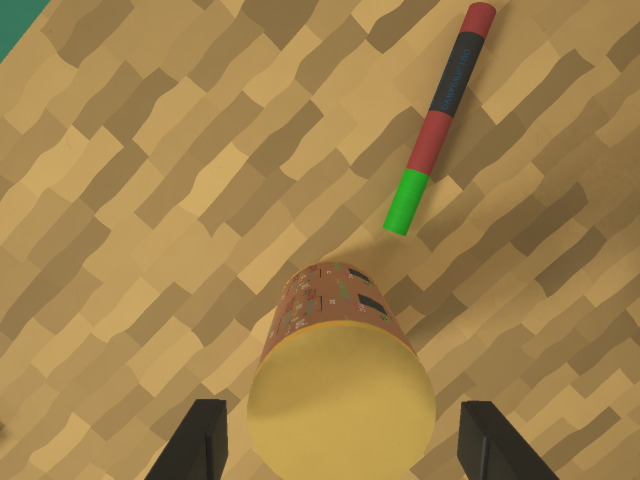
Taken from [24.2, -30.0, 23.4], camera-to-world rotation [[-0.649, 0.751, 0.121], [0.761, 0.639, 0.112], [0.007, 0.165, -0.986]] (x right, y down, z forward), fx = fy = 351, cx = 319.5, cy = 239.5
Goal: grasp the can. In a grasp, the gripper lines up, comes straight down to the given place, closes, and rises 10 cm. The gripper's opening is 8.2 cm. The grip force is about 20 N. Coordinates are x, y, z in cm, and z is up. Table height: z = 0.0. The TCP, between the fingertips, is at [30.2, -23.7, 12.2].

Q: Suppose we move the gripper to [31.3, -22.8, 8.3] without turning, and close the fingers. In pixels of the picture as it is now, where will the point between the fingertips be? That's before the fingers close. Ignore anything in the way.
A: [336, 398]

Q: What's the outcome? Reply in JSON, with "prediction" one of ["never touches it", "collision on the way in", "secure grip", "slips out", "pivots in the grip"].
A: {"prediction": "secure grip"}
